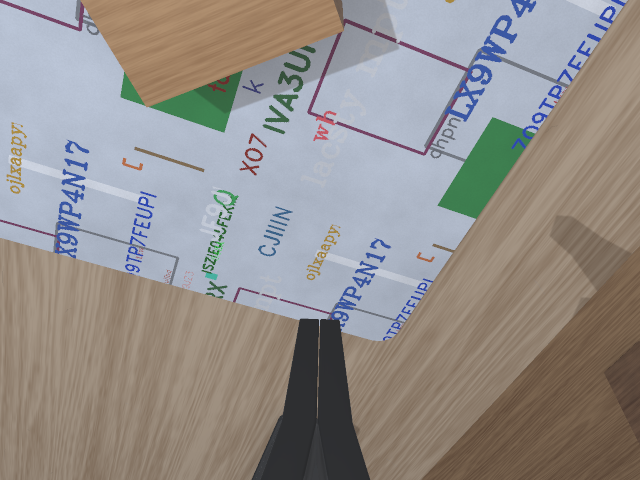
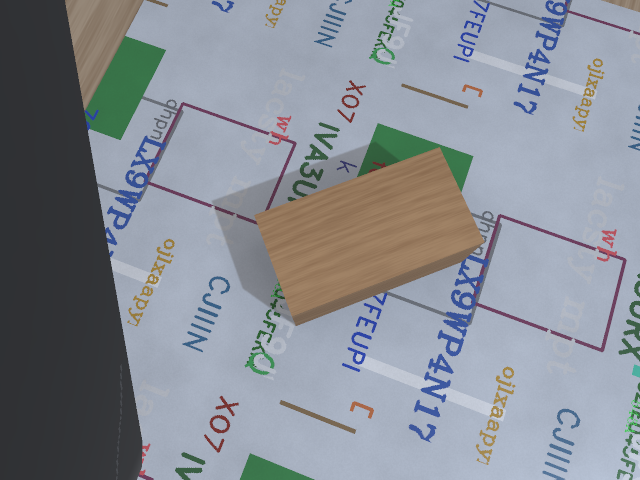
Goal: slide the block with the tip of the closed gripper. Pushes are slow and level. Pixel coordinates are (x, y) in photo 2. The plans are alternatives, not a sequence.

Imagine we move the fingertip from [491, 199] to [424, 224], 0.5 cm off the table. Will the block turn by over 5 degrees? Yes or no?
No

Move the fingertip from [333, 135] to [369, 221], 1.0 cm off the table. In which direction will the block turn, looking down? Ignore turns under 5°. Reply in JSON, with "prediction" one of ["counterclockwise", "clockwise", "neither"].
{"prediction": "clockwise"}

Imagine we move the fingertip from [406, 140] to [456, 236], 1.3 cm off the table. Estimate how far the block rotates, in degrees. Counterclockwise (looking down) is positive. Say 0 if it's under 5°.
-38

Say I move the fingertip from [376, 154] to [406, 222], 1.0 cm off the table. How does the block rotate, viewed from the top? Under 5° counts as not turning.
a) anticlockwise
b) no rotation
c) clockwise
c

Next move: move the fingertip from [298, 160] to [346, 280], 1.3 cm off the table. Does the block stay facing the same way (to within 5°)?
No

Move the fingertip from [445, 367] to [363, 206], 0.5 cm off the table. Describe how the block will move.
It slides, and turns counterclockwise by about 40° (seen from above).
